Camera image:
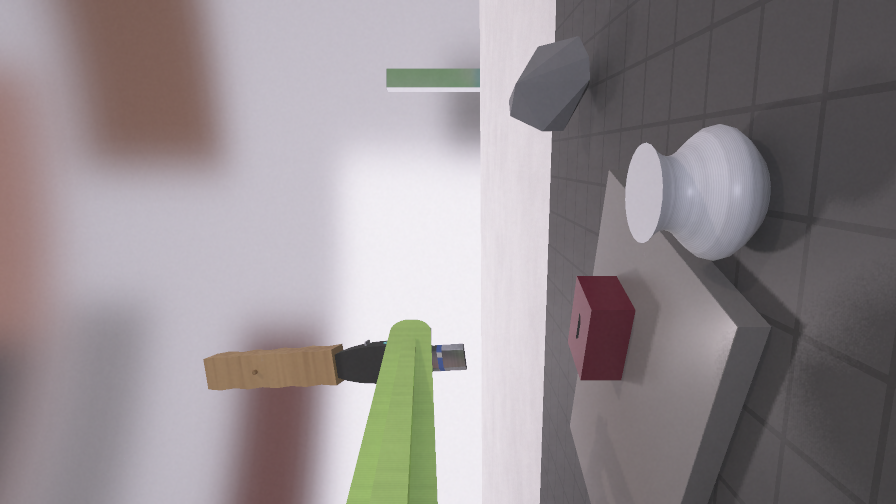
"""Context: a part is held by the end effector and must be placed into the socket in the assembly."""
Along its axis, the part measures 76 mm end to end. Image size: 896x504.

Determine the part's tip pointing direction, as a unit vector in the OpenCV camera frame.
[0.95, -0.11, -0.30]
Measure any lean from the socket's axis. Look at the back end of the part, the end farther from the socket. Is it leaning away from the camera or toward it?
Away
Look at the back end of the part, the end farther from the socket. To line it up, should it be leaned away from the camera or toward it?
Toward it
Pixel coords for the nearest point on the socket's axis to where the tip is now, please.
(465,327)
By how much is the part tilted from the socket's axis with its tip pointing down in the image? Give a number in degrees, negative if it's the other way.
-3.3
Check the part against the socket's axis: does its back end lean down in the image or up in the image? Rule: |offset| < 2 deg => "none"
Down
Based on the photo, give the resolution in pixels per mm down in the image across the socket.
4.2
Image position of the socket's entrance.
(578,327)
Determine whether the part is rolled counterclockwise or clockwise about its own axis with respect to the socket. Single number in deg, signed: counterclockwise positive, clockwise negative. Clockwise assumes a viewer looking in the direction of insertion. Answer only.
23.8
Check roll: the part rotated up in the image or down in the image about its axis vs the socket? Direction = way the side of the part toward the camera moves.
Up
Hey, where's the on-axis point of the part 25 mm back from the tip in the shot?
(372,362)
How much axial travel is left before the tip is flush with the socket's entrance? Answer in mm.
26.9 mm
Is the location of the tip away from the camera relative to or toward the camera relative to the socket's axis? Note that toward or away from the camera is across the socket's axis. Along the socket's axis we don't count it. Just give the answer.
Away
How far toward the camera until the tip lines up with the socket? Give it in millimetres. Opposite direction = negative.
4.1
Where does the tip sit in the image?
(464,357)
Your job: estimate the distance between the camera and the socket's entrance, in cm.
13.0 cm
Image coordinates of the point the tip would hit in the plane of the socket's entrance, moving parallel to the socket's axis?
(575,357)
